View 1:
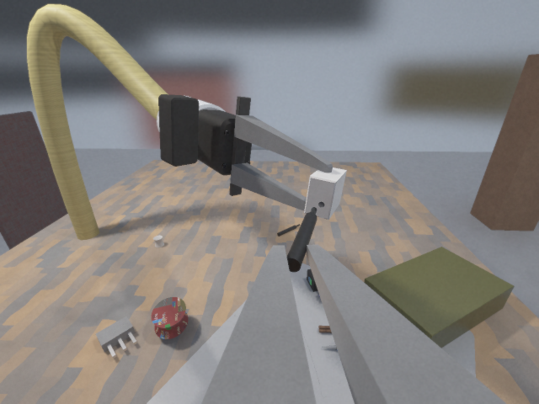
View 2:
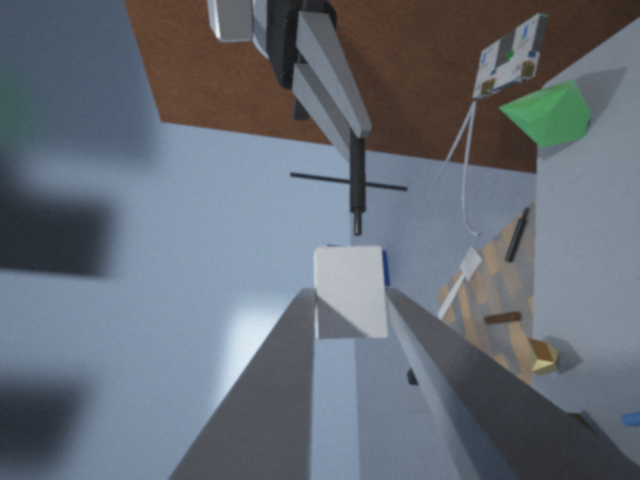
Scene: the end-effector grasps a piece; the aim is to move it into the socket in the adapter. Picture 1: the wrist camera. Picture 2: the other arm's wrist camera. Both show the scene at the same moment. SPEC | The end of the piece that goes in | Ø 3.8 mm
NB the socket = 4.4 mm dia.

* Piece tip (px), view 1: [314, 209]
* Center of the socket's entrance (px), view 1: [321, 204]
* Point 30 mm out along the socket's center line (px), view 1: [308, 220]
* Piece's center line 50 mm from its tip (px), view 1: [297, 251]
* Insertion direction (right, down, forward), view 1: [0.43, -0.30, 0.85]
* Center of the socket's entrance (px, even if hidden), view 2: [353, 250]
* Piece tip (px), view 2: [357, 234]
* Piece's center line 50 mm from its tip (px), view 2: [357, 145]
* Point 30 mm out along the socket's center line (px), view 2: [350, 190]
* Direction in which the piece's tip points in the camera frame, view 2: [-0.04, 0.93, -0.36]
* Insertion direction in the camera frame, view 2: [0.03, 0.97, -0.23]
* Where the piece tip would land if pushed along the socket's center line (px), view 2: [358, 249]
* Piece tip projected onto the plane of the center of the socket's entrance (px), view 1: [317, 206]
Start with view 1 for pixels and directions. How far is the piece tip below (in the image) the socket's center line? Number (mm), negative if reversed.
2
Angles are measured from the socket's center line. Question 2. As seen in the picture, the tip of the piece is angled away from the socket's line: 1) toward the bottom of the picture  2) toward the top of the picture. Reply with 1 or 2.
2
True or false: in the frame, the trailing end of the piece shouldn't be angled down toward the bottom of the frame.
True
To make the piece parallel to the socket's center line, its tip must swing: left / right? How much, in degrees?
Right, 7°
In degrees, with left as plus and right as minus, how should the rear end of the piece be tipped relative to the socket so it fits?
+7°
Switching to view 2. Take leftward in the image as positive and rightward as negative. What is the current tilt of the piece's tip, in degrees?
3°
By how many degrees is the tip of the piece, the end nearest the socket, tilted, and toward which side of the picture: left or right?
3° to the left
